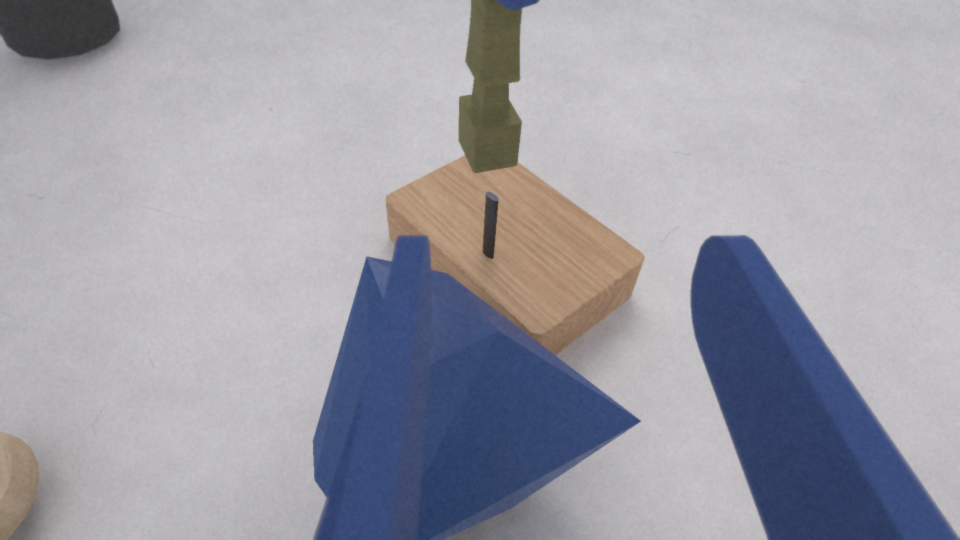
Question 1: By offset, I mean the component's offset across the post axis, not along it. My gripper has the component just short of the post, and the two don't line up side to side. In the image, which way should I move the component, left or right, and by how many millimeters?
Right, 2.5 mm
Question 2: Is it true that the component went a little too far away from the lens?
No
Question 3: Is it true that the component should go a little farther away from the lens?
Yes
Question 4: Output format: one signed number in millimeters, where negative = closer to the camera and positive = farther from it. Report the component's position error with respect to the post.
-2.3
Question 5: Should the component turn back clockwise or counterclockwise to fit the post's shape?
counterclockwise
